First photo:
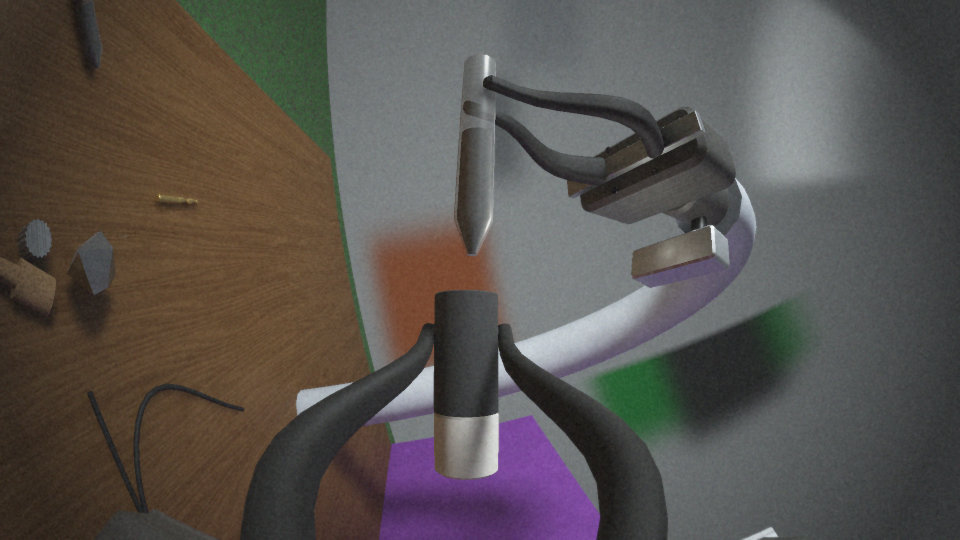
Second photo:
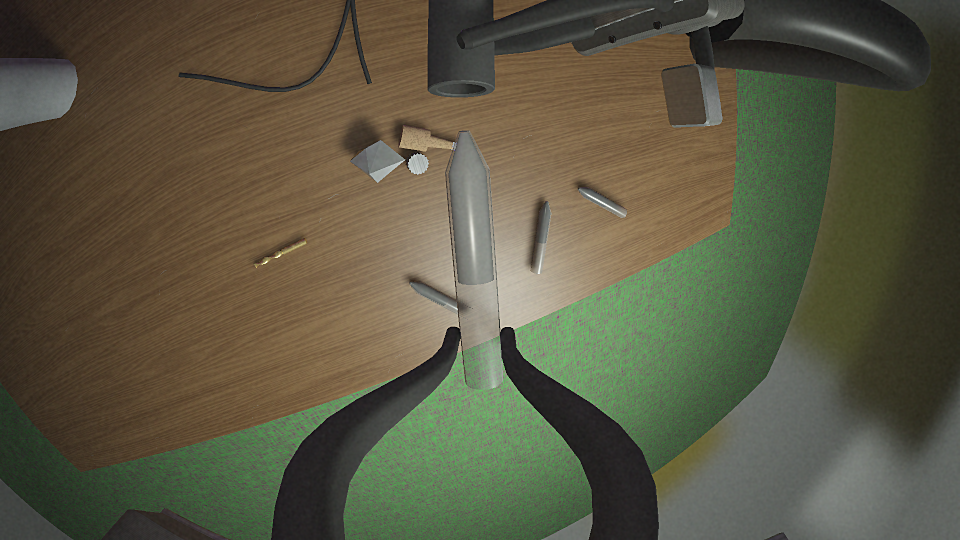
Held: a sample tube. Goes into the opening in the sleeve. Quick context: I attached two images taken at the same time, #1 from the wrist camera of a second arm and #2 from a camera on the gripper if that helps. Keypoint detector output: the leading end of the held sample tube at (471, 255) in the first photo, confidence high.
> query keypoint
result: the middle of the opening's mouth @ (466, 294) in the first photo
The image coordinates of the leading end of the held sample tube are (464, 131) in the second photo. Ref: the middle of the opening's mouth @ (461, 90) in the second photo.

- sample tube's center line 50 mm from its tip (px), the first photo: (476, 147)
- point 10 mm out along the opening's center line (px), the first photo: (466, 270)
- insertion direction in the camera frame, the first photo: [0.00, 0.97, -0.22]
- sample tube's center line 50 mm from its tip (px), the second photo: (474, 262)
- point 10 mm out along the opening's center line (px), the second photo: (461, 115)
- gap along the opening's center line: 0.0165 m
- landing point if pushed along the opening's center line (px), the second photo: (463, 88)
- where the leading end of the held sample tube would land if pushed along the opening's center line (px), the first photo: (471, 294)
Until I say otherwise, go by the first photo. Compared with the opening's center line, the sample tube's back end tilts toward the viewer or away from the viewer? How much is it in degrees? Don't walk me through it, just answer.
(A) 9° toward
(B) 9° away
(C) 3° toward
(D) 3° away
C
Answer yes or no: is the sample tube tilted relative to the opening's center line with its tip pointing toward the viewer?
no
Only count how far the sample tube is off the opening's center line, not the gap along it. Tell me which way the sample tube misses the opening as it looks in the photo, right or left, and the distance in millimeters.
Right, 2.1 millimeters
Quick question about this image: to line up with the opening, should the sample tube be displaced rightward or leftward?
It should be displaced leftward.
